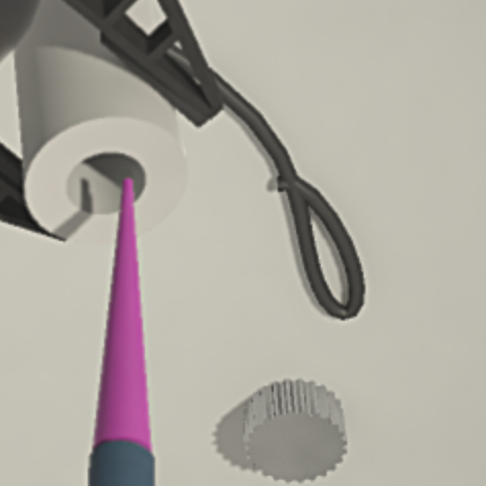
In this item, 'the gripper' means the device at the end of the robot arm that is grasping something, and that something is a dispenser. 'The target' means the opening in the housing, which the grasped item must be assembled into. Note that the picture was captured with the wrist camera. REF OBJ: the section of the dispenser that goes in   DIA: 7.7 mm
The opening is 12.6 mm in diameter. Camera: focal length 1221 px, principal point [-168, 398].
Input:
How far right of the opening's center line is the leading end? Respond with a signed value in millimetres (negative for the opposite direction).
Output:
3
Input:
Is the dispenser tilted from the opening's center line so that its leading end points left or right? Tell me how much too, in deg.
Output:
7 degrees right
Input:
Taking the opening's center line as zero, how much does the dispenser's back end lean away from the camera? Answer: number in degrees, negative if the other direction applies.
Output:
1
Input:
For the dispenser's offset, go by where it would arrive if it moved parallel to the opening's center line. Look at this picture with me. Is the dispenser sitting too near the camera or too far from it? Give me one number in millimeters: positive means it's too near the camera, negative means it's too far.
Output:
+1 mm
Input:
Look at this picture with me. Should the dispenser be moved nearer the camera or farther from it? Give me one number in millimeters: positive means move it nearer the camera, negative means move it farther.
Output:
-1 mm
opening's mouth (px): [105, 184]
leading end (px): [127, 182]
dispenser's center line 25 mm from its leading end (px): [125, 297]
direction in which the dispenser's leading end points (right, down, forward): [0.16, -0.78, 0.61]
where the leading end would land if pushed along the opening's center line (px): [126, 176]
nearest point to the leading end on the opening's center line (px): [106, 189]
